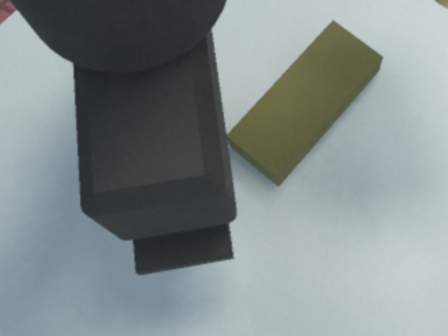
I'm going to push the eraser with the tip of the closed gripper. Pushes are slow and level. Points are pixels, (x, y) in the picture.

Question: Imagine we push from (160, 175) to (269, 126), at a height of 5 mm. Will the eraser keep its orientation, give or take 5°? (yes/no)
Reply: yes
